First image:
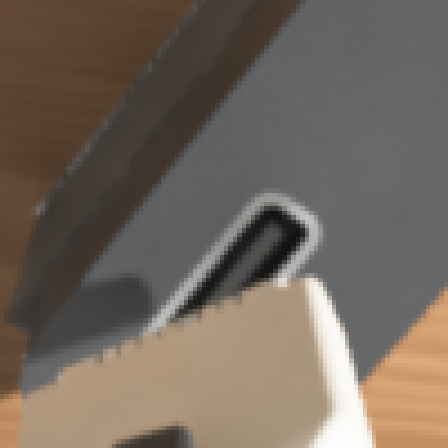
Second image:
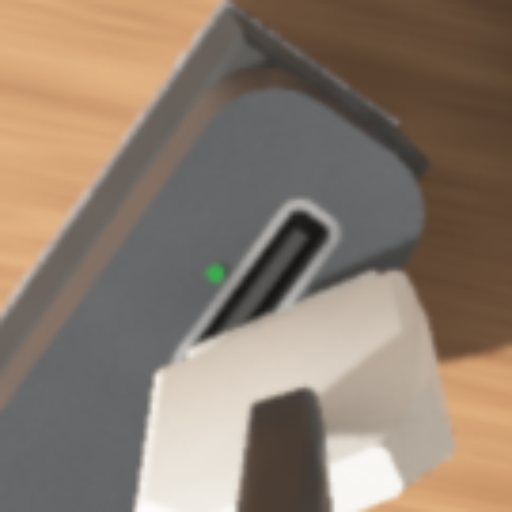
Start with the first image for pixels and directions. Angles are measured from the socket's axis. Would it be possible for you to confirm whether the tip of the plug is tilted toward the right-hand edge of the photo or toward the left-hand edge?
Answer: It is tilted toward the left-hand edge.
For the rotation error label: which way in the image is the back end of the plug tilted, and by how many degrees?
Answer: Right, 4°
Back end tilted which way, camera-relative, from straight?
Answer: Toward the camera.
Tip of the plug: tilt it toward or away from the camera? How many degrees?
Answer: Toward, 5°
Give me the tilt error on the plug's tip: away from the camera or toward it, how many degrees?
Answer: Away from the camera, 5°
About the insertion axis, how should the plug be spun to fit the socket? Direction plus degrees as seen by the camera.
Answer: CCW 29°
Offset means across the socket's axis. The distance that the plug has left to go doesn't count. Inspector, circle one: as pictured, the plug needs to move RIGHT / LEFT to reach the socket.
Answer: Right
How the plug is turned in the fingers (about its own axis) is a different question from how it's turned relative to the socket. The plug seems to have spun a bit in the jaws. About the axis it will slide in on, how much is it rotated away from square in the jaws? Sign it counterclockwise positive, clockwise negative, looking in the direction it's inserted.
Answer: 6°
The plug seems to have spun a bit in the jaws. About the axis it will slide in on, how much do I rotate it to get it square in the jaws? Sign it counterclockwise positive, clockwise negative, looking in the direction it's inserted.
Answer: -6°
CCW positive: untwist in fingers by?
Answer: -6°
